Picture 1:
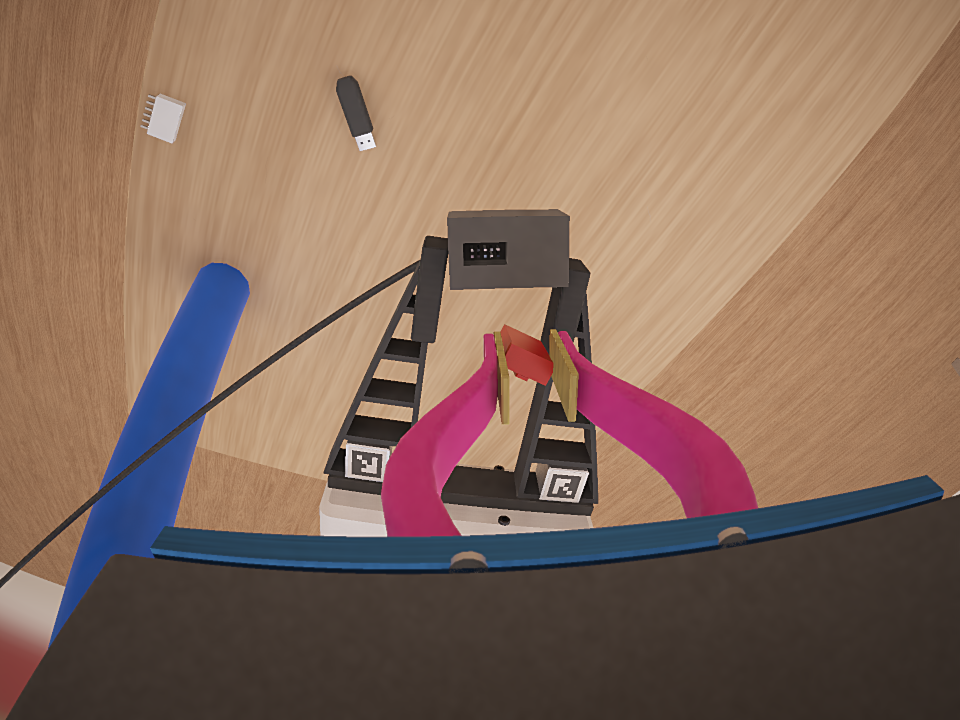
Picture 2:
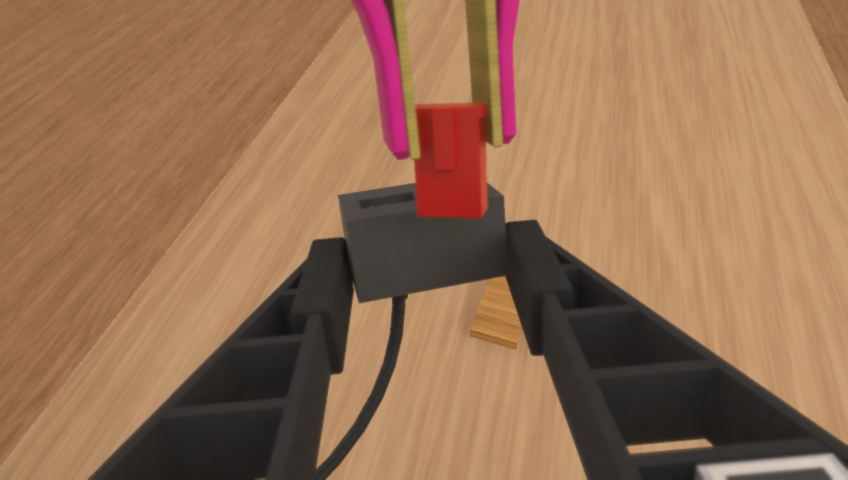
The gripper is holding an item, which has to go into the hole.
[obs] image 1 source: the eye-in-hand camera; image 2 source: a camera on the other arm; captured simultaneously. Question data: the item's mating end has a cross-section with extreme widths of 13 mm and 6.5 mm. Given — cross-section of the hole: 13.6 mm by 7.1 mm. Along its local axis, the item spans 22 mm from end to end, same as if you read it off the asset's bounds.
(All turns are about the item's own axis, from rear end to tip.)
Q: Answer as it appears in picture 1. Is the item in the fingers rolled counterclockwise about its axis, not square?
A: no
